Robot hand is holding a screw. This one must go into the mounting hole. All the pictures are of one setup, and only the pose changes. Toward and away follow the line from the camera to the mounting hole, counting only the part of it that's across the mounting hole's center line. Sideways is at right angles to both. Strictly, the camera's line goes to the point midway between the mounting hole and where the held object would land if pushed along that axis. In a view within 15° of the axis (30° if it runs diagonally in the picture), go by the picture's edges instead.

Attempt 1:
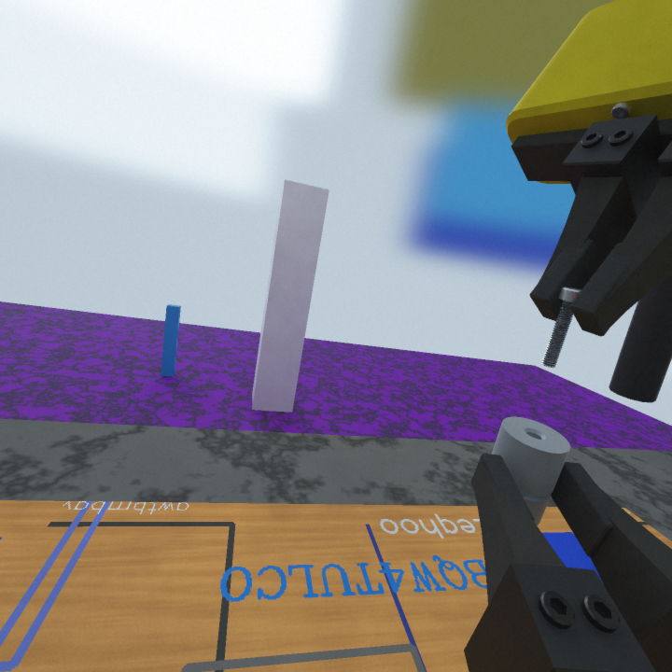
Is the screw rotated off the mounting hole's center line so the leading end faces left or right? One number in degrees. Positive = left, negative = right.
-0.6

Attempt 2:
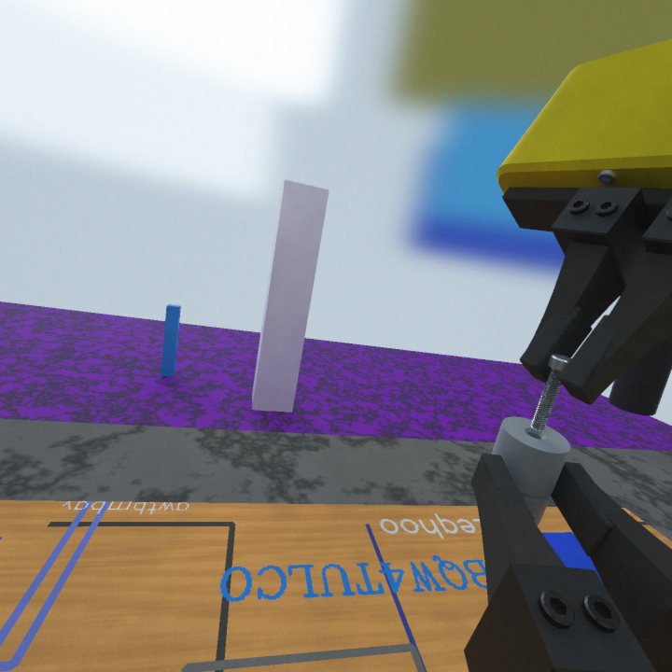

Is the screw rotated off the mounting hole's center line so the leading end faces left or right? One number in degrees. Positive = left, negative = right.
0.0

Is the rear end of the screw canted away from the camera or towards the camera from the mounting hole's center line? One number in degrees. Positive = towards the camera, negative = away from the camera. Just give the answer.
0.0

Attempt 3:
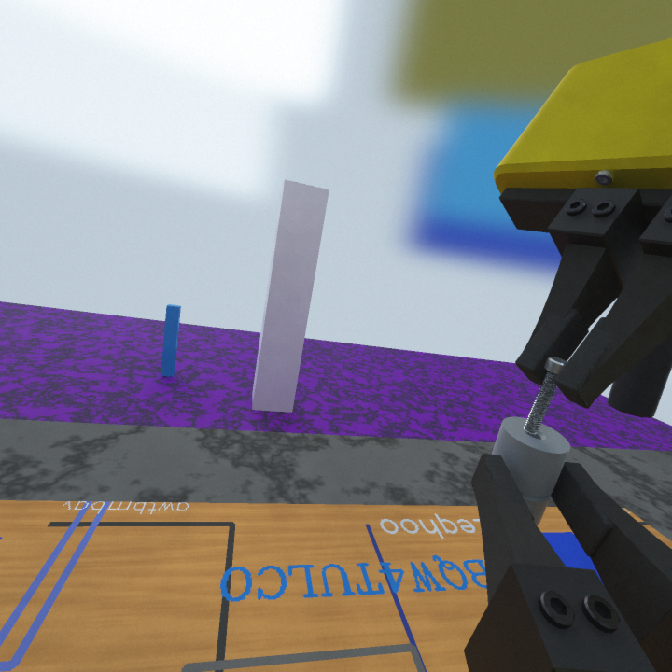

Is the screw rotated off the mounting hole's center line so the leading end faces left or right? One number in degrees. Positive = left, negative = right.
+2.5

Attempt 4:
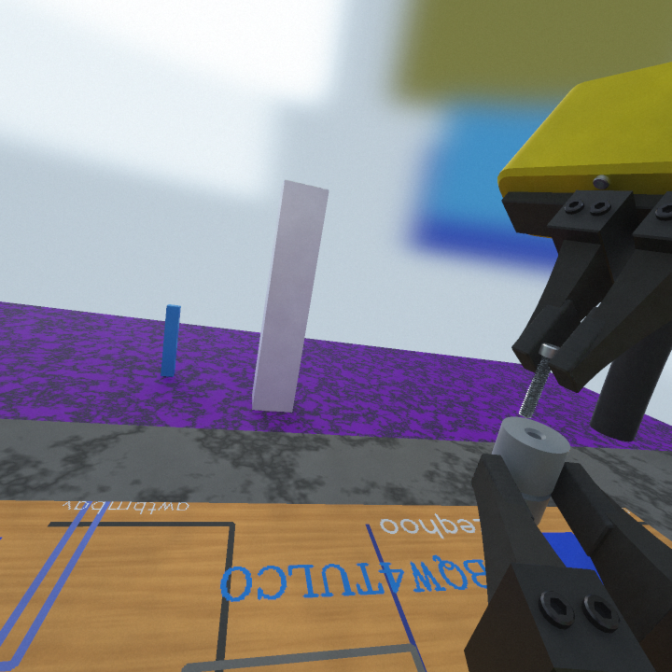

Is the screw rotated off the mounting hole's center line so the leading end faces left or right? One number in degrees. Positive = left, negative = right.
+2.3

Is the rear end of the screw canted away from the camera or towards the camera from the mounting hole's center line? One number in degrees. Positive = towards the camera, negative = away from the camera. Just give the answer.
-4.5

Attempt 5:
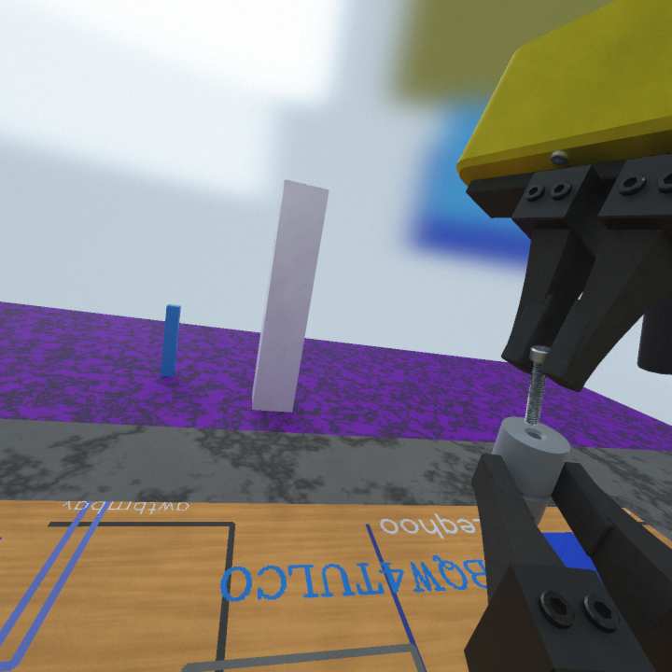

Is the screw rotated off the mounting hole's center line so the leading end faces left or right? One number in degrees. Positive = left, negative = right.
-8.6

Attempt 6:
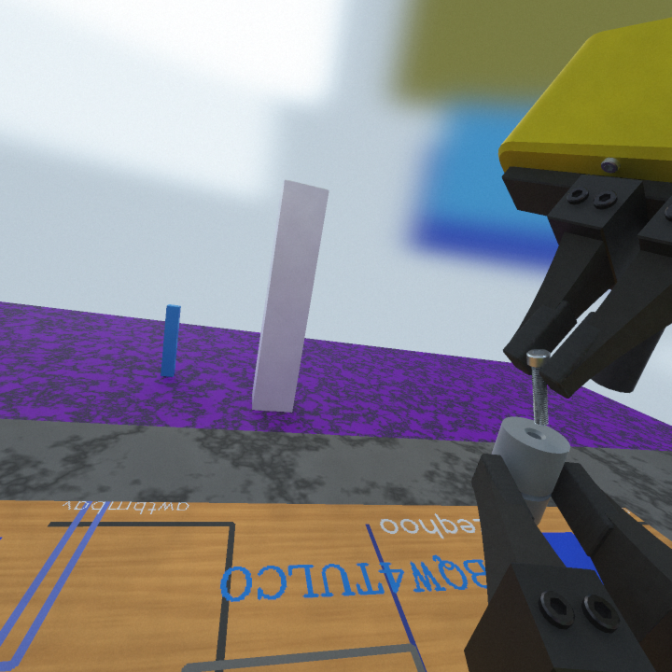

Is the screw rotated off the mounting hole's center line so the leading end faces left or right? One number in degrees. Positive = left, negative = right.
-16.6
